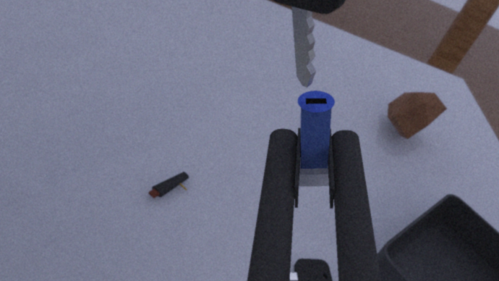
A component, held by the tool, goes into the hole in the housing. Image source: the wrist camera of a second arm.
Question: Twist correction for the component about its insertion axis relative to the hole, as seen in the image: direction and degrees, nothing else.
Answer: counterclockwise 39°
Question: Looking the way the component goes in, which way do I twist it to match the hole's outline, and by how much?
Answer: Counterclockwise, 39°
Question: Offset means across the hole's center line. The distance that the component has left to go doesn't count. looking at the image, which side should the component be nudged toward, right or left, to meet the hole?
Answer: right
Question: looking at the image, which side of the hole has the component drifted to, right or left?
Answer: left
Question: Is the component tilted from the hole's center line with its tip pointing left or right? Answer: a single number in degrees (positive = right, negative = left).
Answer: 3
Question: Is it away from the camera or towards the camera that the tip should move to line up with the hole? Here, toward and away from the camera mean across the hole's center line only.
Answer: Towards
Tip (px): [307, 84]
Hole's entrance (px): [316, 101]
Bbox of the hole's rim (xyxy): [305, 98, 326, 104]
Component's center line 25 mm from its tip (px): [303, 12]
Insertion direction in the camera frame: [-0.01, 0.80, 0.60]
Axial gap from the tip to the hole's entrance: 4.3 mm
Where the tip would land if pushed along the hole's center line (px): [306, 95]
